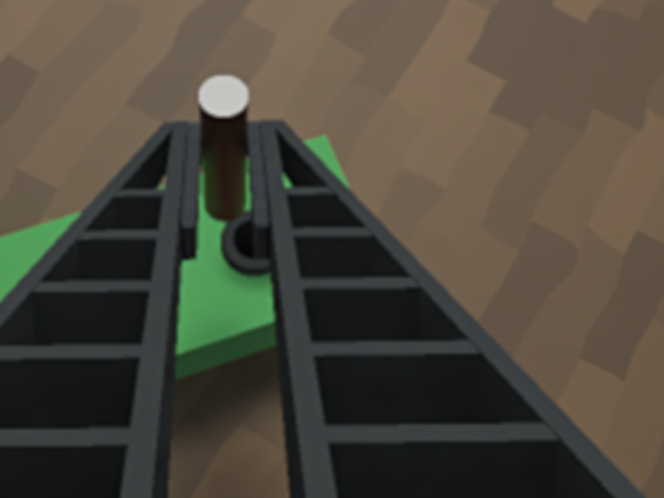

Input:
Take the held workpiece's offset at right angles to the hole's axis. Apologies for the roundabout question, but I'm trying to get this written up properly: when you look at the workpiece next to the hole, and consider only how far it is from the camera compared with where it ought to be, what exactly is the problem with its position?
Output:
It's too close to the camera
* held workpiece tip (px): (224, 203)
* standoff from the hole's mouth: 19.7 mm
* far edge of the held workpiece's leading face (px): (225, 185)
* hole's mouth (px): (254, 239)
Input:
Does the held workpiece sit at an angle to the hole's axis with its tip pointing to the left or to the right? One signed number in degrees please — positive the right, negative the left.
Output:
1
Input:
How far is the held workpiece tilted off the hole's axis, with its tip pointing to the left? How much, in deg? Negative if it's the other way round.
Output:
-1
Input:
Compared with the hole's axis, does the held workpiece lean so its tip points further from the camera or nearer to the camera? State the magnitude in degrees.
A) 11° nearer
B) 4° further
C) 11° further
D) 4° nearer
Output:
D
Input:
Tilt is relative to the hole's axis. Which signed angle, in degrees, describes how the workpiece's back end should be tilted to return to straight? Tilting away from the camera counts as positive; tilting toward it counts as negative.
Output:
-4°
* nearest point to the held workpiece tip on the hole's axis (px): (257, 190)
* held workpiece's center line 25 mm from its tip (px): (223, 115)
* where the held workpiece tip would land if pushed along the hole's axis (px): (224, 251)
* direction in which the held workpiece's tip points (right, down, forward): [0.01, 0.53, 0.85]
